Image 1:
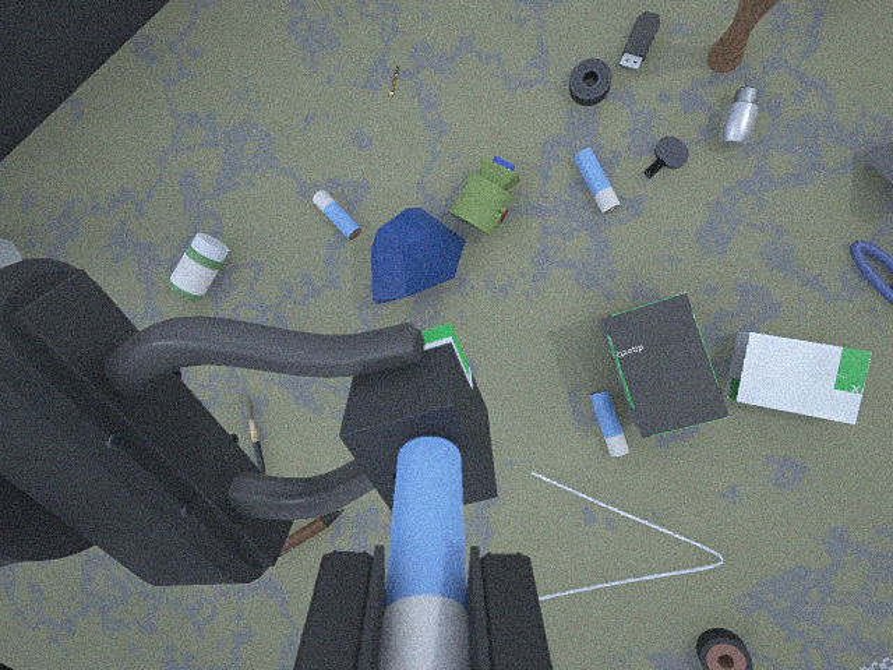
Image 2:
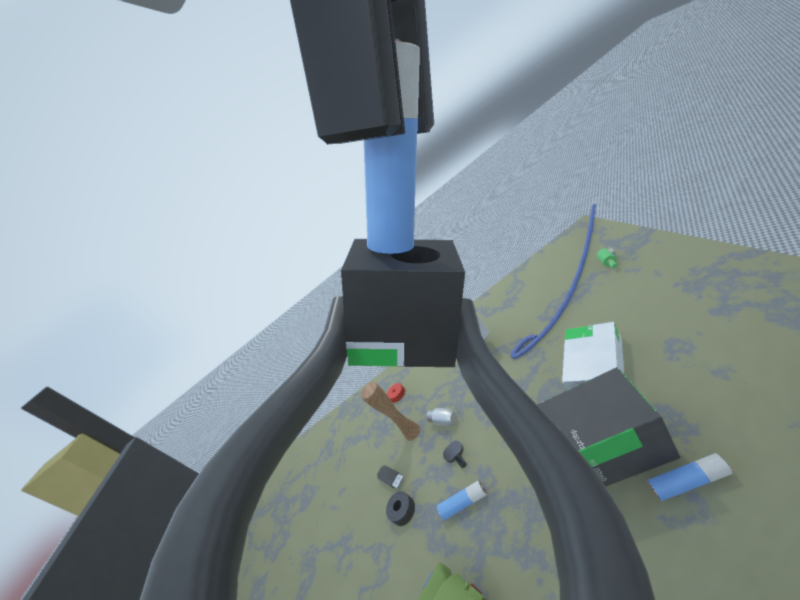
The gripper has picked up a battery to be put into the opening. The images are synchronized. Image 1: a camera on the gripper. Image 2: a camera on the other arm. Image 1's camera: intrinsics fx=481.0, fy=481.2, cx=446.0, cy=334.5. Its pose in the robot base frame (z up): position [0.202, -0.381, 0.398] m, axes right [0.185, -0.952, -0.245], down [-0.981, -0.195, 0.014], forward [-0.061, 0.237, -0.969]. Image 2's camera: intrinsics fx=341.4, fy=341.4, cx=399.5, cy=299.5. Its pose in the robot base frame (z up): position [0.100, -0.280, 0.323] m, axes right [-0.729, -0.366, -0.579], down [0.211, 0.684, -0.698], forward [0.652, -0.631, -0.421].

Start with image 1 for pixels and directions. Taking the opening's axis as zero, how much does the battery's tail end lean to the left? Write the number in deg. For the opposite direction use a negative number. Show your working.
Leading end at (429, 457)
30 mm back along its center line: (426, 588)
If it were straight, that would be at (426, 588)
The difference has a component of 0.0 px to the left
At about 5.66 px/mm, that's 0.0 / 5.66 = 0.0 mm
Its tail end leans asin(0.0 / 30) = 0° that way
Answer: 0
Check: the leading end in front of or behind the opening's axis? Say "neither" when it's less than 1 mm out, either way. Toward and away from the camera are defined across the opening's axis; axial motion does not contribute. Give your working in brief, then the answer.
Image 1: leading end at (429, 457), opening at (424, 479)
Image 2: leading end at (390, 246), opening at (415, 254)
Let g be the gap along the axis, d the offset away from image 1's camera, and s the offset to the right in image 1
s ≈ 1.0 mm
In image 1 it looks -4.8 mm out along the axis: 0.77 g + 0.63 d = -4.8
In image 2 it looks -7.7 mm across the axis (right is positive): 0.94 d + 0.35 s = -7.7
Solving: g = 0.8 mm, d = -8.6 mm
Answer: in front
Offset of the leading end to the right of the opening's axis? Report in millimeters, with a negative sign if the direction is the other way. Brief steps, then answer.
Leading end at (429, 457), opening at (424, 479)
Gap along the axis ≈ 0.8 mm
Pushed straight in, it lands at (429, 454)
Its miss has a component of 4.1 px to the right
Scale that way ≈ 4.26 px/mm
Offset = 4.1 / 4.26 = 1.0 mm
Answer: 1.0
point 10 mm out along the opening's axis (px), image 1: (423, 515)
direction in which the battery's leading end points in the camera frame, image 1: [-0.01, -0.56, 0.83]
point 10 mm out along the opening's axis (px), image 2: (416, 220)
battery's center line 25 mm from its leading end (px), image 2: (390, 158)
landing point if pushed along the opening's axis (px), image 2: (390, 249)
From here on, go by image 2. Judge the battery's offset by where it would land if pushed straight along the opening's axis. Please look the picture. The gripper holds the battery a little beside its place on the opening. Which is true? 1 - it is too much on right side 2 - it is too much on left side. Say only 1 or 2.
2
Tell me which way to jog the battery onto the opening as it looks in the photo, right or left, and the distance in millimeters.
Right, 7.6 millimeters
